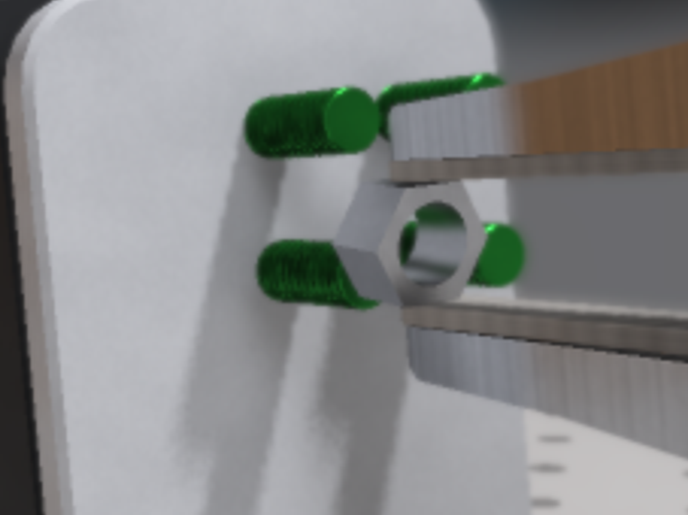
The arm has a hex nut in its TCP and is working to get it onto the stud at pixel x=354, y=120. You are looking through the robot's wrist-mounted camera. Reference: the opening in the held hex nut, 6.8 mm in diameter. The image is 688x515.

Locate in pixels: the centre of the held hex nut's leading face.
(384, 235)

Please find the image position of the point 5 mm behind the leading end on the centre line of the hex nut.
(432, 244)

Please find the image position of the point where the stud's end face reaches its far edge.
(381, 119)

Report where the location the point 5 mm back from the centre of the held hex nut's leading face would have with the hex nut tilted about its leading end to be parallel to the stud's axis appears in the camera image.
(432, 236)

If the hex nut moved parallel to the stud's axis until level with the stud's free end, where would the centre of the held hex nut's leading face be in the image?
(357, 234)

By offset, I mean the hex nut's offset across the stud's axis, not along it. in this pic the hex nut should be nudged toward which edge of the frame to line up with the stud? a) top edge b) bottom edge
a

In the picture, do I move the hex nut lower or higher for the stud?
Move it higher in the picture.

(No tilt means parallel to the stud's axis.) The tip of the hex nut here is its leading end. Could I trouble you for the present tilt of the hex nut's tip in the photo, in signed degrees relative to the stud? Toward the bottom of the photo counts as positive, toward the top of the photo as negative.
-7°
